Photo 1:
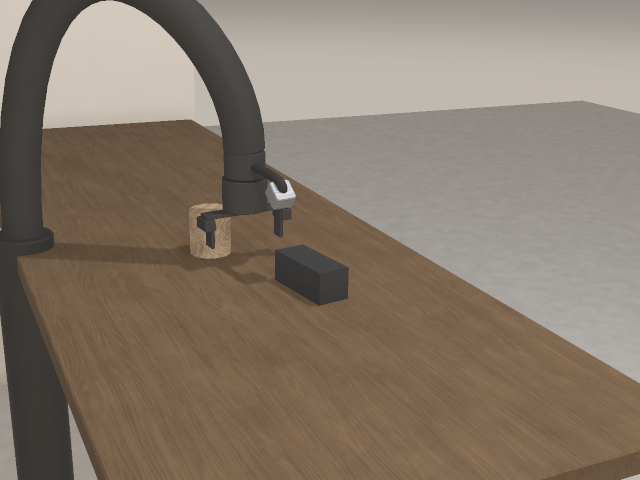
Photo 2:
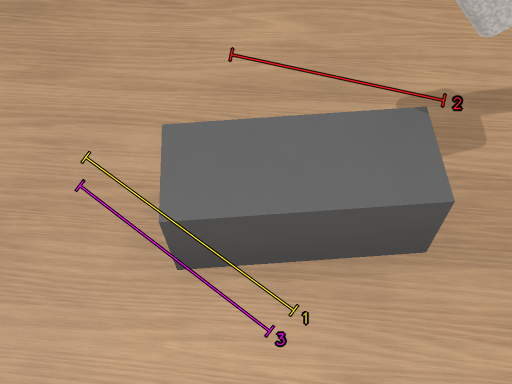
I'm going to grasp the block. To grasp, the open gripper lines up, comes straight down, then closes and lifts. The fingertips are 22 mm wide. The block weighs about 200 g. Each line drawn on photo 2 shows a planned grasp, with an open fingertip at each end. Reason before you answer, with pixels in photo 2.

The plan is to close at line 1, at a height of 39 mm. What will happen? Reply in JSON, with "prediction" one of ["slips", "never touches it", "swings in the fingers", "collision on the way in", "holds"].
Open fingertips: [85, 157] and [293, 310]
Way in: clear.
The fingers overlap it by 5 mm from their tips.
They meet a corner or a slope.
That's too steep for friction to hold.
Answer: {"prediction": "slips"}
